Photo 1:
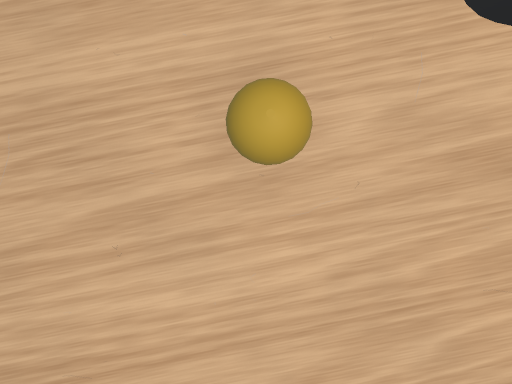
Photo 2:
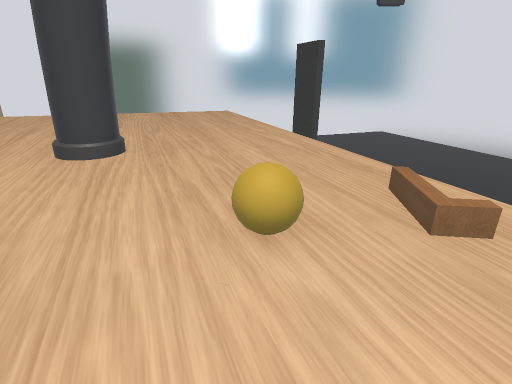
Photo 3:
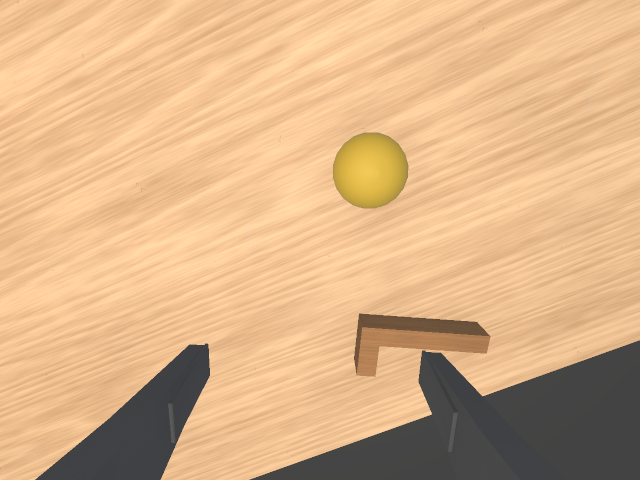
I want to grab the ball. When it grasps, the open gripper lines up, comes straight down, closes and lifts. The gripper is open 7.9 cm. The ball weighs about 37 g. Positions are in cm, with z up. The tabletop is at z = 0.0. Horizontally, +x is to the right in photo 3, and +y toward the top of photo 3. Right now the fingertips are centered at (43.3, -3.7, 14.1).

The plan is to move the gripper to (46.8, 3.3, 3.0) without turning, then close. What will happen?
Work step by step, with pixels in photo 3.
Open fingertips: (310, 163) and (433, 167)
Their height above the table: 3.0 cm
Way in: clear.
The fingers overlap it by 1.9 cm from their tips.
Width at the pads: 4.6 cm
Once gripped, the pads press on it about 10° from head-on.
Weight: about 37 g
Center of mass: (369, 171), 0.4 cm horizontally from the middle of where it's gripped
The pads can hold that.
Answer: It's held firmly, and lifts cleanly.
